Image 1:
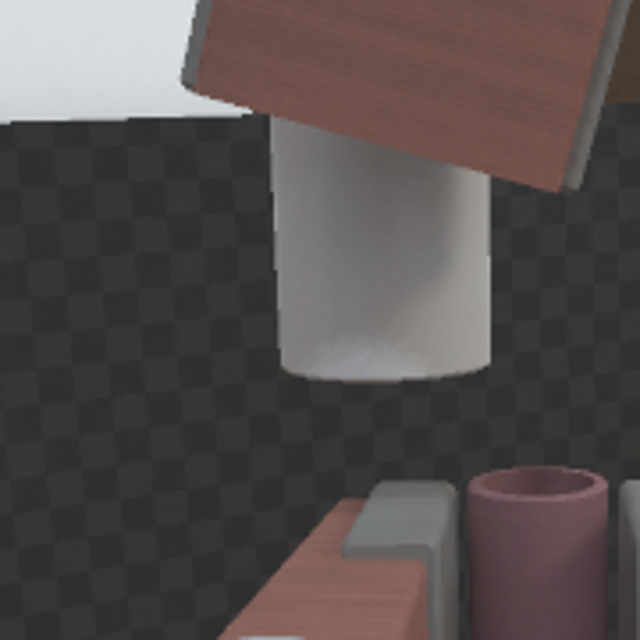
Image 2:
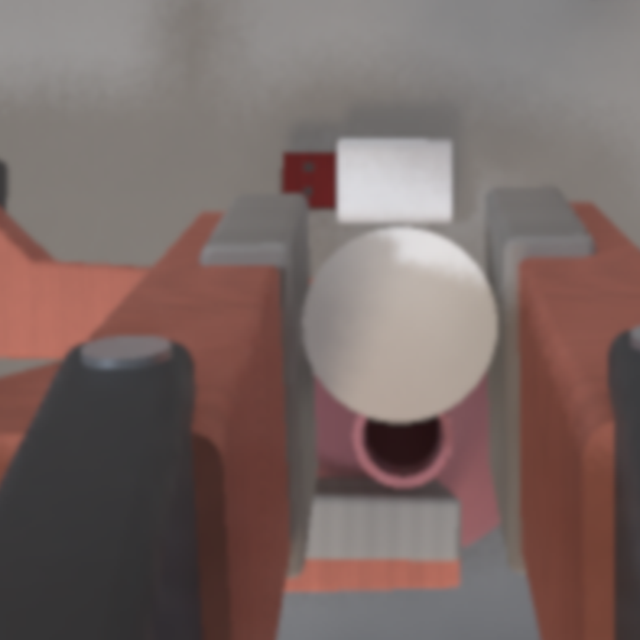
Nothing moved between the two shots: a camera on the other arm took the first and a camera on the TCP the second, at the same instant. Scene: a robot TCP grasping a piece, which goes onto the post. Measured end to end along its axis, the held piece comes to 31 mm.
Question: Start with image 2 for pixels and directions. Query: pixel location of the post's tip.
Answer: (403, 436)

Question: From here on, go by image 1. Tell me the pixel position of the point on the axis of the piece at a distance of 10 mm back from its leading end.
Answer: (382, 230)

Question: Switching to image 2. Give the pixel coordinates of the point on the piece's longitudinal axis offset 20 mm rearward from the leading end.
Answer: (399, 326)

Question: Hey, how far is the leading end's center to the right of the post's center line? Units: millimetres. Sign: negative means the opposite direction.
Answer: -0.3

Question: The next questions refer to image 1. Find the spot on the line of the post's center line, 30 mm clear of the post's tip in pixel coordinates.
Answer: (533, 79)

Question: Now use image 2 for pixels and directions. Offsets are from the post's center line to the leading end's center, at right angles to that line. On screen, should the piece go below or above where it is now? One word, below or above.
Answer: below

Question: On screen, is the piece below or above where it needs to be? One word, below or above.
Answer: above

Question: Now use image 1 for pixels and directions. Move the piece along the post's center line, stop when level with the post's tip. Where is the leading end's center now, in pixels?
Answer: (390, 485)

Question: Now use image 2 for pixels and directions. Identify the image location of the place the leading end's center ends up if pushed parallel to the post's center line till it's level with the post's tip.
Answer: (399, 331)

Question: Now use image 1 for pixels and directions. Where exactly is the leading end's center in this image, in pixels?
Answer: (386, 364)

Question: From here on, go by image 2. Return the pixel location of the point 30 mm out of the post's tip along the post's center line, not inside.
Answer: (403, 455)

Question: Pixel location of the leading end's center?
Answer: (399, 330)

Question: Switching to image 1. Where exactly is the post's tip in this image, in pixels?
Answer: (537, 482)

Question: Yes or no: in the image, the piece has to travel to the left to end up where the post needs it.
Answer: No
